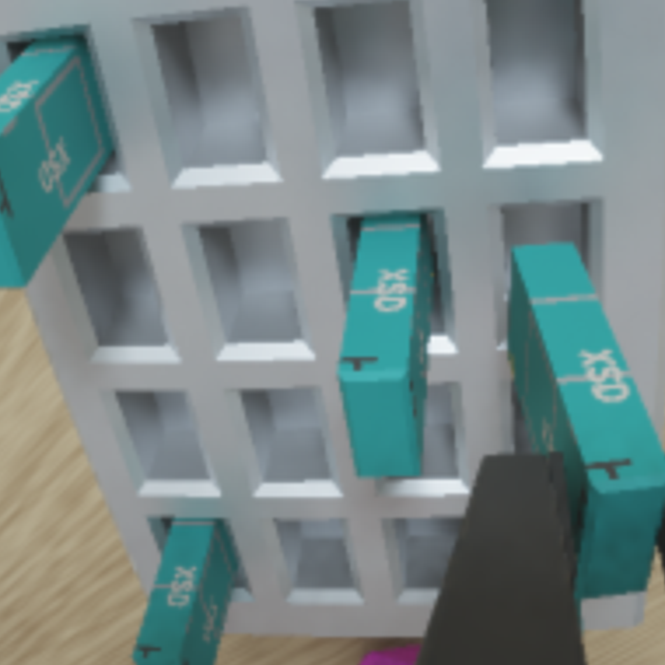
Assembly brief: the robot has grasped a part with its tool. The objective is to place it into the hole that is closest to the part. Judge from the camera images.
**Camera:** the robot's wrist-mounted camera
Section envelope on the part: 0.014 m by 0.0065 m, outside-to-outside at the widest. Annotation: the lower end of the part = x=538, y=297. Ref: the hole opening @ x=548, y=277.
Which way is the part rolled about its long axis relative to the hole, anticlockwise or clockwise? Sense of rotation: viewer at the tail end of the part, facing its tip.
Clockwise
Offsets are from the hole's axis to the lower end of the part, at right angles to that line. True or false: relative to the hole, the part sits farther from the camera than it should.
False
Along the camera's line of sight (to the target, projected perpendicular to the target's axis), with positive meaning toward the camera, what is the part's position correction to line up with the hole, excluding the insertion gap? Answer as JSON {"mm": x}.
{"mm": -1.4}
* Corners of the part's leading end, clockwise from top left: x=516, y=248, x=565, y=245, x=558, y=343, x=512, y=347
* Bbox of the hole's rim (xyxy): [501, 209, 590, 340]
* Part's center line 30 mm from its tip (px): x=605, y=492
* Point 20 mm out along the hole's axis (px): x=560, y=396
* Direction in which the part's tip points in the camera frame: [-0.04, -0.44, 0.90]
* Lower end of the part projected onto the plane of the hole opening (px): x=535, y=269
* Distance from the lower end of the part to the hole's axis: 1.9 mm
